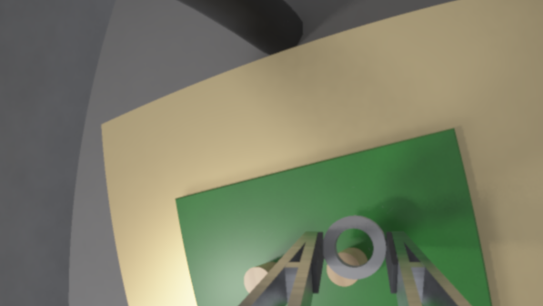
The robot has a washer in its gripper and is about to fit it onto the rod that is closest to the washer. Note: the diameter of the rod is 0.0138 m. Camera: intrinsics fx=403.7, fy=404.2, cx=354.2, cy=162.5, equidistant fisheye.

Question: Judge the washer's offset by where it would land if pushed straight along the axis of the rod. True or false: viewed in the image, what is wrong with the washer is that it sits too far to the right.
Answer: True
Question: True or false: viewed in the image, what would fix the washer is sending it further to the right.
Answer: False
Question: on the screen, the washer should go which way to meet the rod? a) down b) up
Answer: a
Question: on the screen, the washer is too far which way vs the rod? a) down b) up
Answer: b
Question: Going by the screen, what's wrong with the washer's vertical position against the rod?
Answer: It's high
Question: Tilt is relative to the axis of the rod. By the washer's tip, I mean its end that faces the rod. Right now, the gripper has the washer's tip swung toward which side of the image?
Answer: Left
